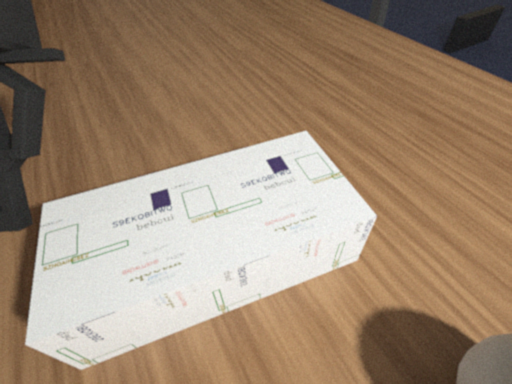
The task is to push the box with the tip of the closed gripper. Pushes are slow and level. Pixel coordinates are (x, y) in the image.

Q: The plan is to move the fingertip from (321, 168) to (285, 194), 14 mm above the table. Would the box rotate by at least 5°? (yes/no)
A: no
